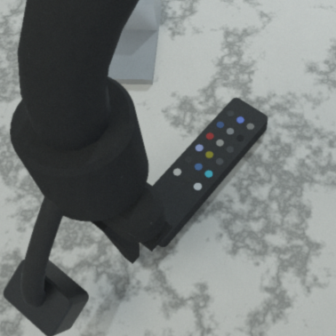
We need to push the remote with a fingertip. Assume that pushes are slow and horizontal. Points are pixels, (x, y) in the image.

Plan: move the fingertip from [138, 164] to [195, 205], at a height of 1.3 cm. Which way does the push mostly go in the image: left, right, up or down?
right

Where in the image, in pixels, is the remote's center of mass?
[201, 168]

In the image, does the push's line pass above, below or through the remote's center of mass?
Below it

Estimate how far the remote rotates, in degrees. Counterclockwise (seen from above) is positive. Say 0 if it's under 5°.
30
